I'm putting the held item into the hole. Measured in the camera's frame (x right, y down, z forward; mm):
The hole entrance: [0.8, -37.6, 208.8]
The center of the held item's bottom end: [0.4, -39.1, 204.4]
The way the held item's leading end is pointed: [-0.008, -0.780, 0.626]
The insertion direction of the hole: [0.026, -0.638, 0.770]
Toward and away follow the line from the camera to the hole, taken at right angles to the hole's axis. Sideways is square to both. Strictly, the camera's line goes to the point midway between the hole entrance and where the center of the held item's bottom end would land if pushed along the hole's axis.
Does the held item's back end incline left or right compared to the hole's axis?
Right

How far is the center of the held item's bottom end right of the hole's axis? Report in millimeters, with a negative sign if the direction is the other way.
-0.6

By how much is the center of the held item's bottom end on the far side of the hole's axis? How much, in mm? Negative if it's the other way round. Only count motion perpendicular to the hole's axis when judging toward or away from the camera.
-4.0

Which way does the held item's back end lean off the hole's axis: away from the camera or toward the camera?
Away
